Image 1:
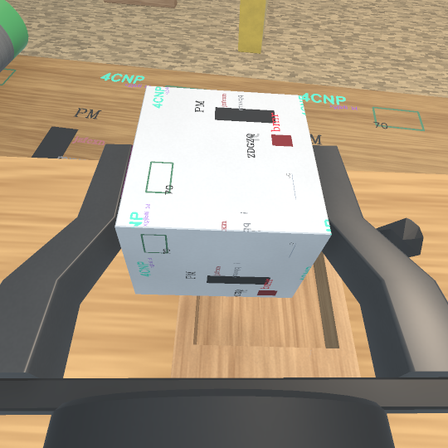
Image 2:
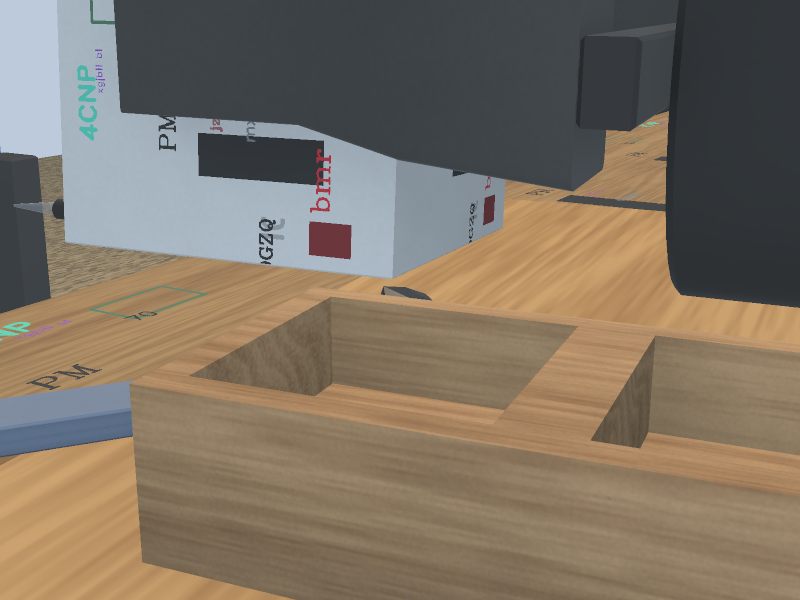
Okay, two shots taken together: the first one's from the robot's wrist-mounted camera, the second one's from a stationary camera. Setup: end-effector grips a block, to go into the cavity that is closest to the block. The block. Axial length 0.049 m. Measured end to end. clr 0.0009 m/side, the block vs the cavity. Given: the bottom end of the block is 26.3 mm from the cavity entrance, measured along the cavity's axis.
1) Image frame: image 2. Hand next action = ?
Tilt the block's upper end 2° left and 3° closer to the camera, pivoting on its leading end. Move the block 17 mm right and 15 mm farther from the camera. Then push it straight in.
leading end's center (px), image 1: (215, 226)
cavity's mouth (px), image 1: (262, 274)
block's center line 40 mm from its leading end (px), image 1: (223, 165)
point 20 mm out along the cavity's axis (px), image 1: (267, 255)
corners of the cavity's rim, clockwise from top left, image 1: (202, 217), (317, 220), (339, 348), (193, 344)
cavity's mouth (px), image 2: (397, 349)
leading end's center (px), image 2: (302, 235)
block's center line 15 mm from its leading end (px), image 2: (304, 148)
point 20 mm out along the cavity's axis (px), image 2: (397, 249)
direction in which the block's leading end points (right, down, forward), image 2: [-0.03, 0.98, 0.22]
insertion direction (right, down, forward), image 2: [0.00, 0.96, 0.27]
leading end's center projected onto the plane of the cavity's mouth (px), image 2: (306, 377)
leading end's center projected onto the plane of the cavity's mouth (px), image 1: (216, 255)
